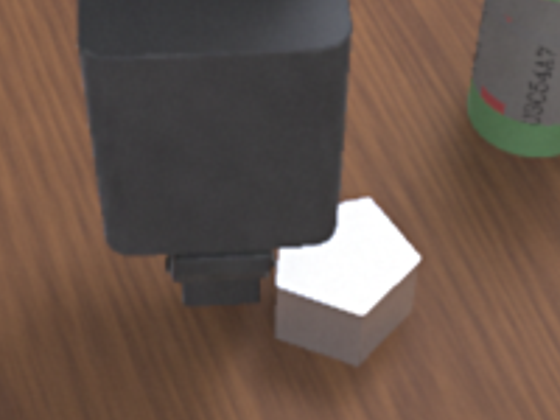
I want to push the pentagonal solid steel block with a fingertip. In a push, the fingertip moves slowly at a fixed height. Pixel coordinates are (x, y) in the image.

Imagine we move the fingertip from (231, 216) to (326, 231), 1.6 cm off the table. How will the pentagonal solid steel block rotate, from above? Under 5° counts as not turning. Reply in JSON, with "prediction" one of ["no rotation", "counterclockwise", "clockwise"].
{"prediction": "clockwise"}
